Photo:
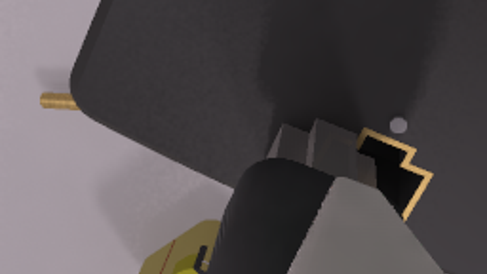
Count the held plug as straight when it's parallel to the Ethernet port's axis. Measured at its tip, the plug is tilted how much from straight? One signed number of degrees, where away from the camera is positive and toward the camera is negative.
+3°
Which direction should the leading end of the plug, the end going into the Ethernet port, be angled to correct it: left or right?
right
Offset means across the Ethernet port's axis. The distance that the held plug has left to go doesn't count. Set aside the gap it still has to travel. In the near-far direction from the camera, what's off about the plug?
It's too near the camera.
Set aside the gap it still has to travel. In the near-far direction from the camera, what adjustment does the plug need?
Move it farther from the camera.
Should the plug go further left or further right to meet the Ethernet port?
right
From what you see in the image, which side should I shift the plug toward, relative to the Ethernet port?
The right
